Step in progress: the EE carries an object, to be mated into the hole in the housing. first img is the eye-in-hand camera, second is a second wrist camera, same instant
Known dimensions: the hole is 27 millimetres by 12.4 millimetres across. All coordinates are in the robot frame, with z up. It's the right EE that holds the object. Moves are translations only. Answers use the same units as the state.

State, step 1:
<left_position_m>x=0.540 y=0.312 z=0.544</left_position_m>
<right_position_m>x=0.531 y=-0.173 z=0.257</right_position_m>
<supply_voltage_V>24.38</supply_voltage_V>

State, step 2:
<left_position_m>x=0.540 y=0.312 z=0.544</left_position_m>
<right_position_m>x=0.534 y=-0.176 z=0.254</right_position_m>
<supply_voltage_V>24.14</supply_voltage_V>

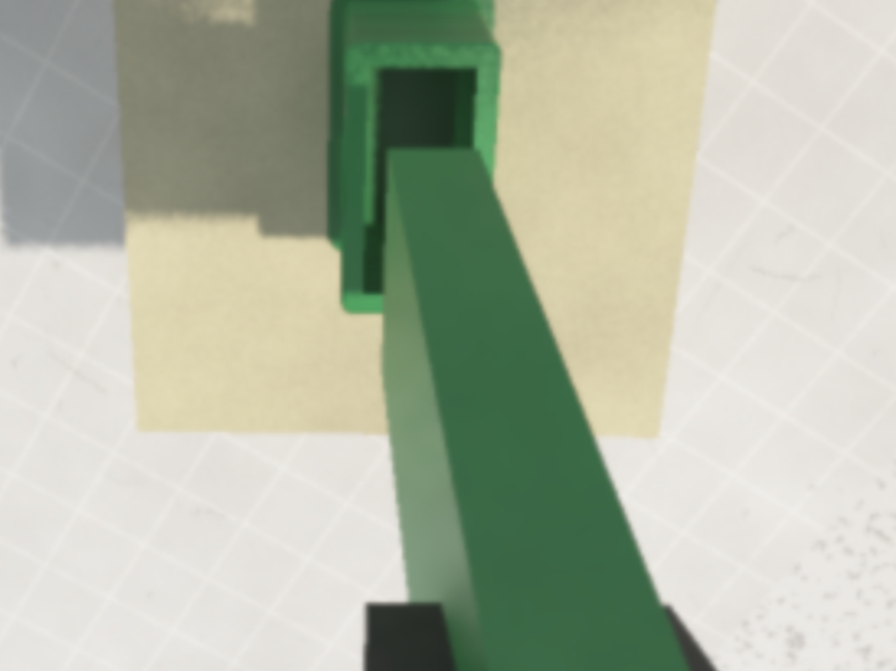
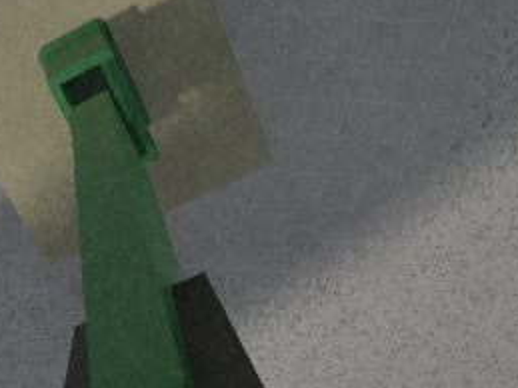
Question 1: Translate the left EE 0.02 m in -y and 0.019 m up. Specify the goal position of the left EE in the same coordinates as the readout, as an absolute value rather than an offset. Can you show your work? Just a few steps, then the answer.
Now at x=0.540 y=0.312 z=0.544
Move by x=0.000 y=-0.020 z=0.019
x: 0.540 + 0.000 = 0.540
y: 0.312 - 0.020 = 0.292
z: 0.544 + 0.019 = 0.563
Answer: x=0.540 y=0.292 z=0.563
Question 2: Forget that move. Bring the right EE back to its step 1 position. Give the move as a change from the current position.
x=-0.003 y=0.003 z=0.003
